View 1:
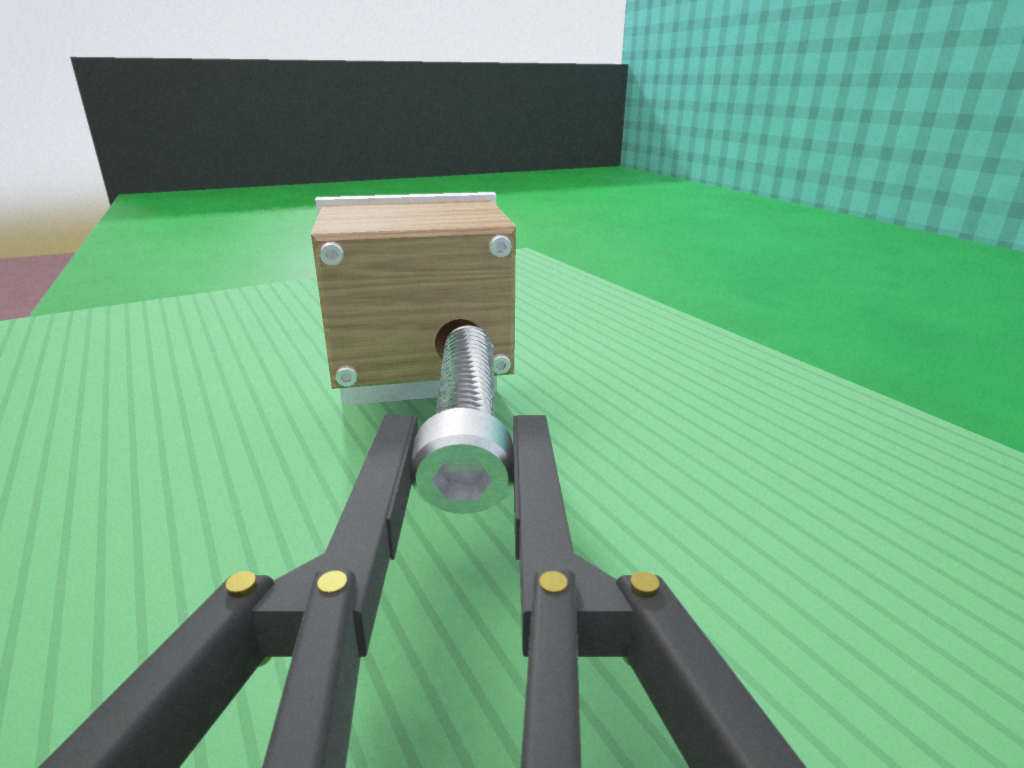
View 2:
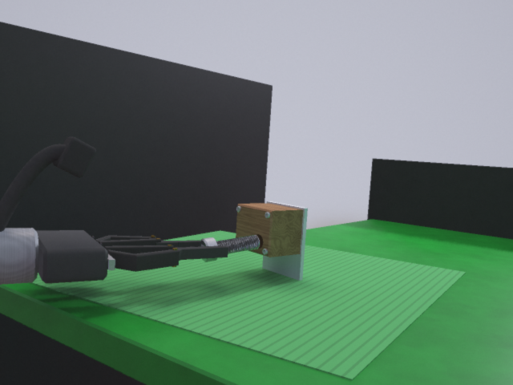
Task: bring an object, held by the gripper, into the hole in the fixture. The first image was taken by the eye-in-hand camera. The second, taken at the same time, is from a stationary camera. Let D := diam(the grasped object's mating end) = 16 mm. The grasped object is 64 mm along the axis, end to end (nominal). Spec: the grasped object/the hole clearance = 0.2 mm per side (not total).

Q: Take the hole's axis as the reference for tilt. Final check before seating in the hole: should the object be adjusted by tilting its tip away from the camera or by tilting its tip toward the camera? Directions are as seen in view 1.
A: It should be adjusted by tilting its tip 4° away from the camera.
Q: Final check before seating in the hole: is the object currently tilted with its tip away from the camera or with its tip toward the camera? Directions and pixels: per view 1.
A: It is tilted with its tip 4° toward the camera.
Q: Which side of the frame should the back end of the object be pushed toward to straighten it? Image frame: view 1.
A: Right
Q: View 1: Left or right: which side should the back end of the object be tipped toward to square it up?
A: Right
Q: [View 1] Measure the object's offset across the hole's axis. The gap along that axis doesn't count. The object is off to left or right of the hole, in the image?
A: Right
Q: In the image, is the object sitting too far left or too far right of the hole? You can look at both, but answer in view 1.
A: Right
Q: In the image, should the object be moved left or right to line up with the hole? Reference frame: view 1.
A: Left
